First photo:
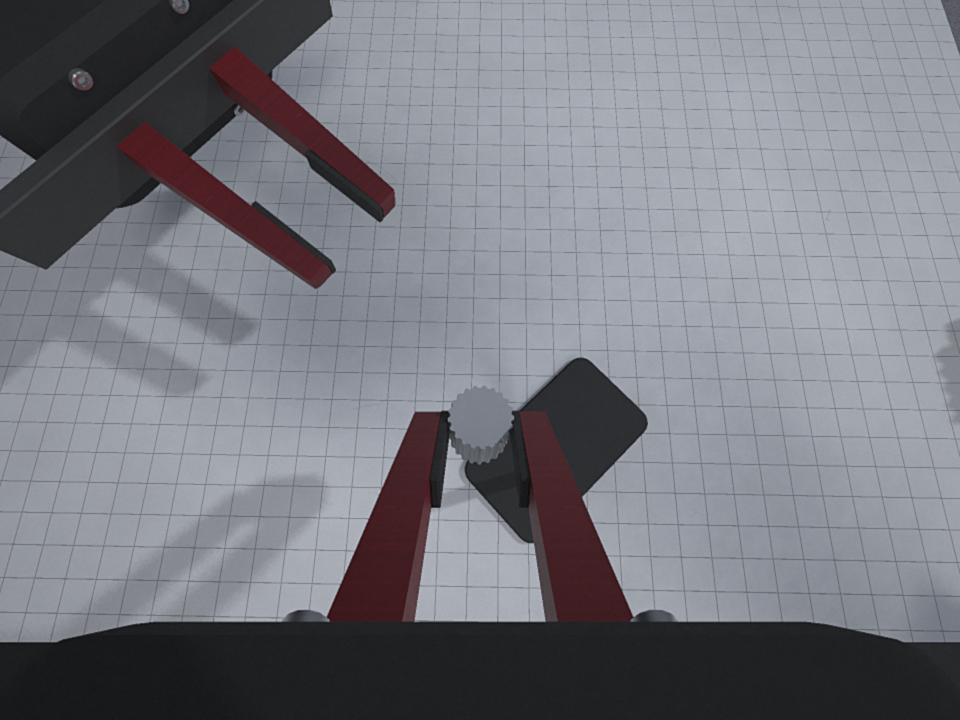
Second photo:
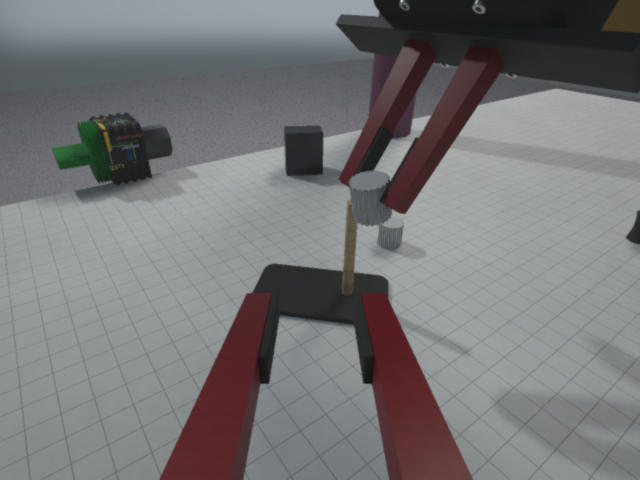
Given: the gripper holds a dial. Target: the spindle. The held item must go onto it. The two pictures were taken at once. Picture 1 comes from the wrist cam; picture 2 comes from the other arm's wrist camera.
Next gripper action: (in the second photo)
Swing the dial's tail end 10° right and 6° away from the camera, pivoting on its leading end. Shift the dial 0.97 cm left and 2.59 cm away from the camera. Then push it straight on.
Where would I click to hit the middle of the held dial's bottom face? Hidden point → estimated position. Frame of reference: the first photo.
[478, 435]
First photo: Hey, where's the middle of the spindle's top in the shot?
[561, 474]
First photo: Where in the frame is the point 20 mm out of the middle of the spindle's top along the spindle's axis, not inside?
[575, 475]
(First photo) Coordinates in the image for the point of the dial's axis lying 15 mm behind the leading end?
[480, 419]
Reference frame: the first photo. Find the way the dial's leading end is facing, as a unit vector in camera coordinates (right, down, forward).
[-0.04, 0.44, 0.90]
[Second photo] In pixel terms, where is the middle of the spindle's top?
[353, 201]
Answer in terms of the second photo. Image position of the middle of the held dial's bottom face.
[372, 215]
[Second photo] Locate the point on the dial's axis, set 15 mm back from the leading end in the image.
[369, 185]
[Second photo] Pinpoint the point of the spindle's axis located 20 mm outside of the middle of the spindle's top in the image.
[355, 164]
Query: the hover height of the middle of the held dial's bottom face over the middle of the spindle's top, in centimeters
0.67 cm
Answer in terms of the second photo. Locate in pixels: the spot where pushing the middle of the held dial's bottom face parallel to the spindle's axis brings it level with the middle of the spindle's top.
[371, 228]
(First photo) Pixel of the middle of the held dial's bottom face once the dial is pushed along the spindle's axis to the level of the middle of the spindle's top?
[478, 436]
